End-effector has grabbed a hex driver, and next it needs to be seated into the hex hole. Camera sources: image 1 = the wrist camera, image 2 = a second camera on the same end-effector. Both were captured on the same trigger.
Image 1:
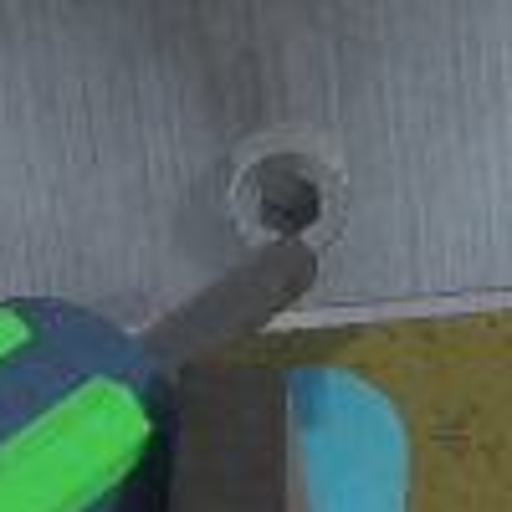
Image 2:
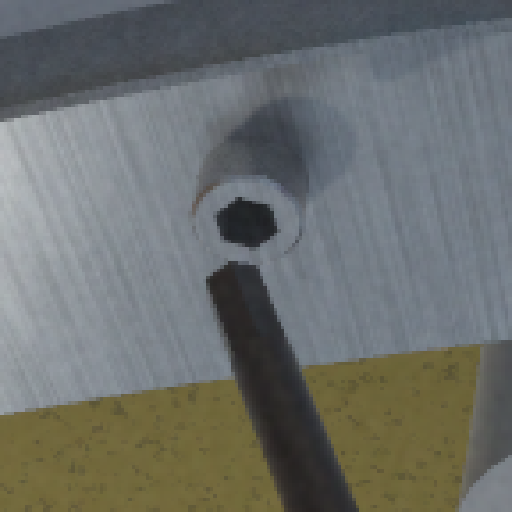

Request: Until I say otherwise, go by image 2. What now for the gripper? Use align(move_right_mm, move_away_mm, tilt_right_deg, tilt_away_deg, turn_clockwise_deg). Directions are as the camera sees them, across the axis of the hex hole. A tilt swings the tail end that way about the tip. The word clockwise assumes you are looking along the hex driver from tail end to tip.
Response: align(0.5, 1.3, -21, -1, -10)
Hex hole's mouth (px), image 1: (288, 204)
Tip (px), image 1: (291, 263)
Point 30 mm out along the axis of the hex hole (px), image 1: (294, 346)
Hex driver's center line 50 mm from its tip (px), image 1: (35, 455)
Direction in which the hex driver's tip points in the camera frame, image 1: [0.41, -0.19, 0.89]
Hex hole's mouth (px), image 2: (246, 223)
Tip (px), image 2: (231, 281)
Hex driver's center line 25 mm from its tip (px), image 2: (313, 491)
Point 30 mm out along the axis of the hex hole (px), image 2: (210, 453)
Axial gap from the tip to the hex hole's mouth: 10.1 mm
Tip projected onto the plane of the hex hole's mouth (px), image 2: (243, 211)
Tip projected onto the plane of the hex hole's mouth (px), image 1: (289, 219)

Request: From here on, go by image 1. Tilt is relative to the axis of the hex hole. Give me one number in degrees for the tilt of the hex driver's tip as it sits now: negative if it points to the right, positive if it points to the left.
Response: -19°

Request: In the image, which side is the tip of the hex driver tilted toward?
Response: Right
